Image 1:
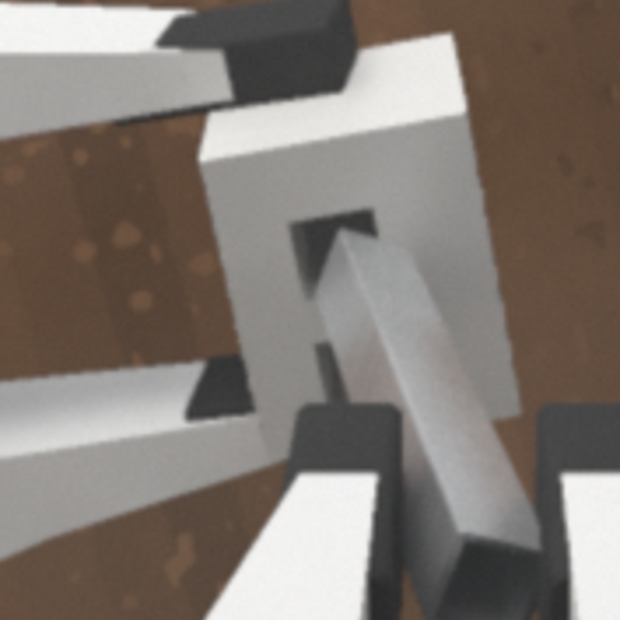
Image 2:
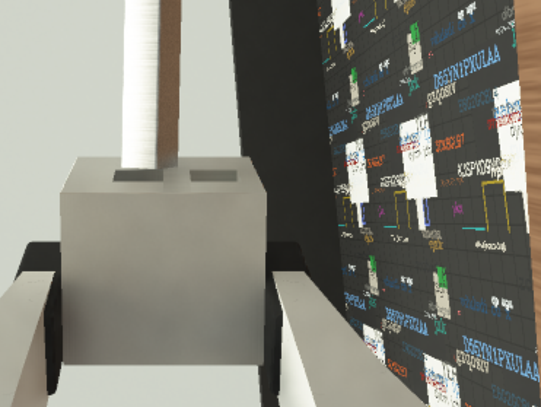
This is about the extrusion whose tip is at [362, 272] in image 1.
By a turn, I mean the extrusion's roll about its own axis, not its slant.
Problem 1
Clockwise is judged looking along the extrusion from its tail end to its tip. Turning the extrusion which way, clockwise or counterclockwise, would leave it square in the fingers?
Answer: counterclockwise
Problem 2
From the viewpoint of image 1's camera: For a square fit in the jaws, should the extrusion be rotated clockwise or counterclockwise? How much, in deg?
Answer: 21° counterclockwise
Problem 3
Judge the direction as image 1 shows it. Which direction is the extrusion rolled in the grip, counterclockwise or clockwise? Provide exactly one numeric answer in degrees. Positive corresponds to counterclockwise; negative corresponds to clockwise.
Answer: -21
